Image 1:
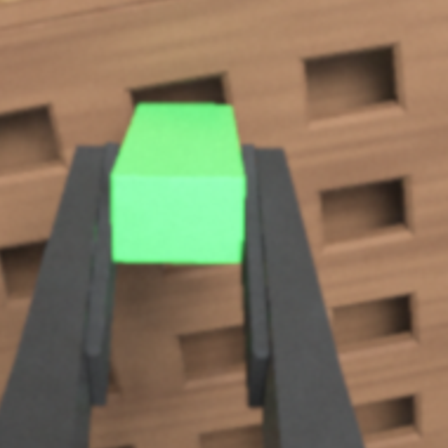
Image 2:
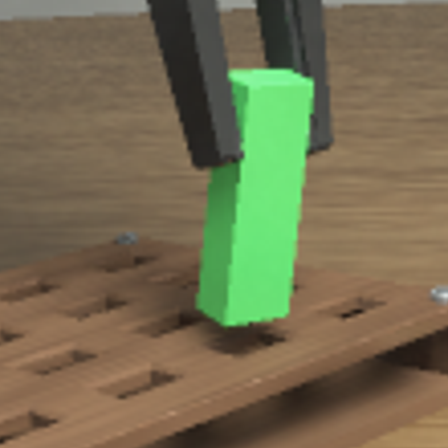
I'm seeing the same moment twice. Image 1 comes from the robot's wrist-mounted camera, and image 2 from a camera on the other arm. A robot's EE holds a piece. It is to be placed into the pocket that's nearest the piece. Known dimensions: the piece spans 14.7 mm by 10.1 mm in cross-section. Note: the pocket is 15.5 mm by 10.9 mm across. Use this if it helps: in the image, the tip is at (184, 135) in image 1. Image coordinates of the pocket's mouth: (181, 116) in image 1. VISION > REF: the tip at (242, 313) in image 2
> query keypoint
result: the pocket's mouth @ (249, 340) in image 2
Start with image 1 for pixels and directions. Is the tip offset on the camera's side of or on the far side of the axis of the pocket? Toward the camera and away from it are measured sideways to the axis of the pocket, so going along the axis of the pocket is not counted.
far side
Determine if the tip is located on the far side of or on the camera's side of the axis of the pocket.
far side
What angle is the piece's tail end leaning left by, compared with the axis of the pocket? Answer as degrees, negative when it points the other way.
+3
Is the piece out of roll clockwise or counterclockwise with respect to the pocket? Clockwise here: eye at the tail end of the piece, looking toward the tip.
clockwise
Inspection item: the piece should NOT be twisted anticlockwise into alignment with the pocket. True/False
False
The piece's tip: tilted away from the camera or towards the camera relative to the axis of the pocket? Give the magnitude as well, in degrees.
11° away
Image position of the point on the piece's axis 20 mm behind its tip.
(182, 164)
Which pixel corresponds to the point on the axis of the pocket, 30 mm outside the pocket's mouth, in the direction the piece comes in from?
(194, 194)
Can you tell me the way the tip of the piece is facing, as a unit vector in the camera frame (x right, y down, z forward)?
[0.04, -0.24, 0.97]
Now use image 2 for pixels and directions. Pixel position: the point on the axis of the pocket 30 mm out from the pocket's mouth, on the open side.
(237, 190)
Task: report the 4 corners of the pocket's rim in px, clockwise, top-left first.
(201, 346), (258, 326), (296, 334), (240, 355)
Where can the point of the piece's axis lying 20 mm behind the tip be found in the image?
(252, 216)
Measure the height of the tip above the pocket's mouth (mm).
5.3
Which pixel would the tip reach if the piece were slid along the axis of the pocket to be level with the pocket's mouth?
(244, 339)
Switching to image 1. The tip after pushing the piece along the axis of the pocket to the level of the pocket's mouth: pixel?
(182, 123)
